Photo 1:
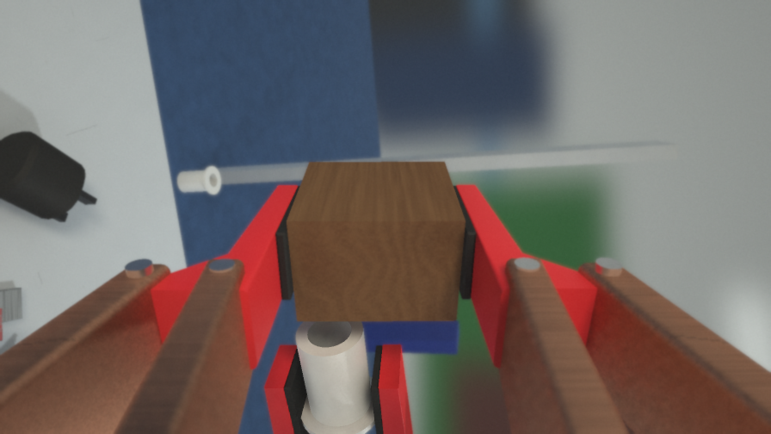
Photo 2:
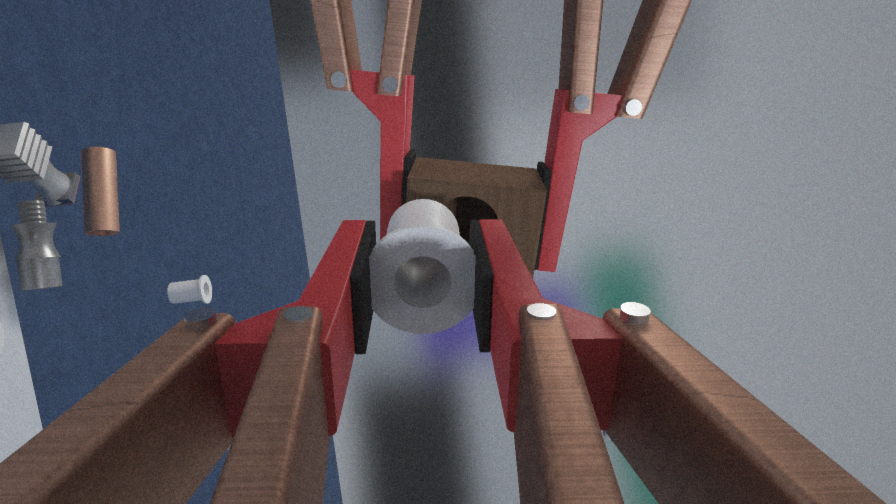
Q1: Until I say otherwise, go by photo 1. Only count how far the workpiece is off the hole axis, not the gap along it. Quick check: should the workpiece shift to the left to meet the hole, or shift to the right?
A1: It should shift to the right.
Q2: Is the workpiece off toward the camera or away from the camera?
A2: toward the camera
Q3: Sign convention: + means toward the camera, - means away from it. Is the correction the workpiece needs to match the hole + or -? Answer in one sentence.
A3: The correction is -.
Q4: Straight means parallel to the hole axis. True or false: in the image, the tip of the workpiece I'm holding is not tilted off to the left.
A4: False
